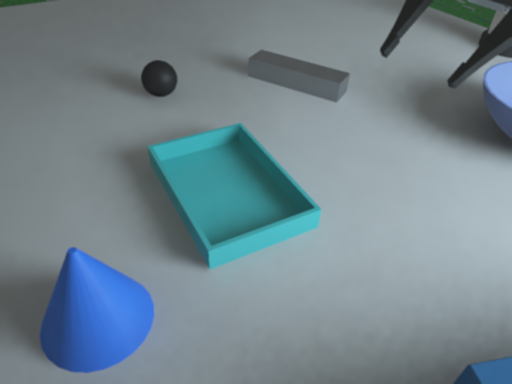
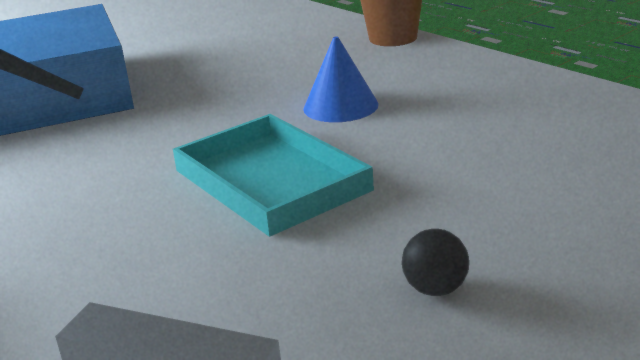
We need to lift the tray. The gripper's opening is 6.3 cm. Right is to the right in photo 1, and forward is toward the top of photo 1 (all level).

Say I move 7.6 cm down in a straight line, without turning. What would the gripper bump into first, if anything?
Nothing
